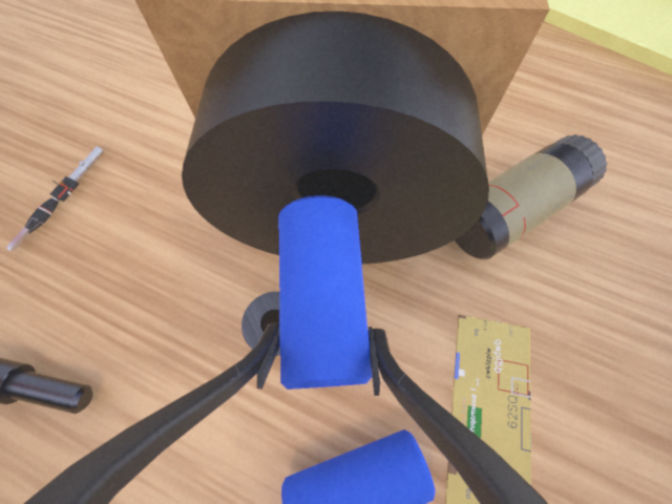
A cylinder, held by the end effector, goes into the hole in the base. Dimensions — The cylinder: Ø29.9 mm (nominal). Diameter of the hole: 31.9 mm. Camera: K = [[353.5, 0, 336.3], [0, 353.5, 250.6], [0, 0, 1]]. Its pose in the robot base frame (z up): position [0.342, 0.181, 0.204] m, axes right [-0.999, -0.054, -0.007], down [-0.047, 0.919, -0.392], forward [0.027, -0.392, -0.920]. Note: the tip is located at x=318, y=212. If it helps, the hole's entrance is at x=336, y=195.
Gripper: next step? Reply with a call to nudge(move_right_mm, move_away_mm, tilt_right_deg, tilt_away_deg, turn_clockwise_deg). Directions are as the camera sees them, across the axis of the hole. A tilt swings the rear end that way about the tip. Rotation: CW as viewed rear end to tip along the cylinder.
nudge(6.7, 2.9, -7, -2, 0)
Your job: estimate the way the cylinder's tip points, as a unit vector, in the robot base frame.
[0.12, -0.99, 0.05]
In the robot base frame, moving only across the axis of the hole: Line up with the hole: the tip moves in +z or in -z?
-z
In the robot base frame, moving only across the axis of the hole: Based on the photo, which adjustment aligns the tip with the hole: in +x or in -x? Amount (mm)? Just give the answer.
-x, 6 mm
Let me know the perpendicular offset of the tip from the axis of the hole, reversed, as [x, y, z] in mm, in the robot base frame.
[-6.5, 0.0, -3.3]
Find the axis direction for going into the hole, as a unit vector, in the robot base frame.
[0.00, -1.00, 0.00]
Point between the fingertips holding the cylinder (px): x=326, y=329
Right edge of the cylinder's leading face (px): x=351, y=211
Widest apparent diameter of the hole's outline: 79 px
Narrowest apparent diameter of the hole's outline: 42 px
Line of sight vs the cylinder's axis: 63°
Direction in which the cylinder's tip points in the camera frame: [-0.06, -0.94, 0.35]
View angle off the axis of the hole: 58°
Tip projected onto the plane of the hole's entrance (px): x=319, y=190
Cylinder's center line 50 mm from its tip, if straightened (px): x=306, y=344
